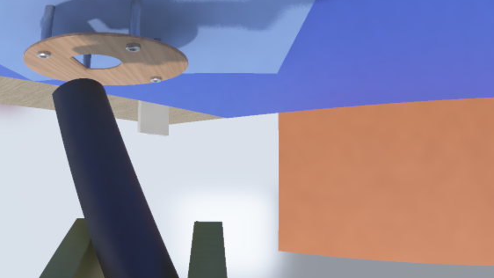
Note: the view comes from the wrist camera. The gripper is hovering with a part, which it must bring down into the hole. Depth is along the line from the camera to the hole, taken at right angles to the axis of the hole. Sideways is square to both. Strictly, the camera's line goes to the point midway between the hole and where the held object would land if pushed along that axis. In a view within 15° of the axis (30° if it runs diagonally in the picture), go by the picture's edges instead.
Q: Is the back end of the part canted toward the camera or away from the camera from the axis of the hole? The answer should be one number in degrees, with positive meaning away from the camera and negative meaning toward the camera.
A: -32
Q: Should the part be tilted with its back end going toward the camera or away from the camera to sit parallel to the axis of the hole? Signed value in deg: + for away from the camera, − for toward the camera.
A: 32
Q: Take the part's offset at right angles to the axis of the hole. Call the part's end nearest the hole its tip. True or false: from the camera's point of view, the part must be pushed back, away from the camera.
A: True
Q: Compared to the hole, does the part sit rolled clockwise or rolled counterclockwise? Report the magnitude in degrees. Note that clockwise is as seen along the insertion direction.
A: 0°
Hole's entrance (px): (94, 63)
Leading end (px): (77, 100)
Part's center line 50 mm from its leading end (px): (109, 202)
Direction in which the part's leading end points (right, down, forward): [-0.43, -0.81, 0.40]
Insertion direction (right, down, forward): [0.00, -1.00, 0.03]
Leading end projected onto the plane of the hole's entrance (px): (81, 48)
